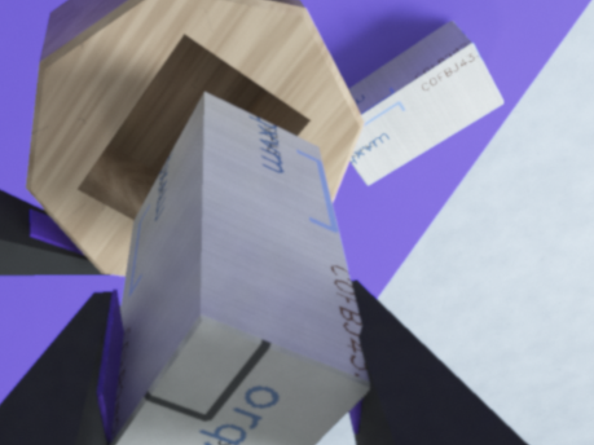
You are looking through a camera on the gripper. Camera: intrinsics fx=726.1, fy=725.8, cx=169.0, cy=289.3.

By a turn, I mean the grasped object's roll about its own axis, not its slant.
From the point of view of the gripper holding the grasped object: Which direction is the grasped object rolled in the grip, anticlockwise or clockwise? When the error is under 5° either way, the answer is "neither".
Clockwise

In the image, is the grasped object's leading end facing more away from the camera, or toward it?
Away

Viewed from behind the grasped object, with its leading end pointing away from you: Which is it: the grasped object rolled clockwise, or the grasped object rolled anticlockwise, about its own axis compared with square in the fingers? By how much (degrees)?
Clockwise, 31°
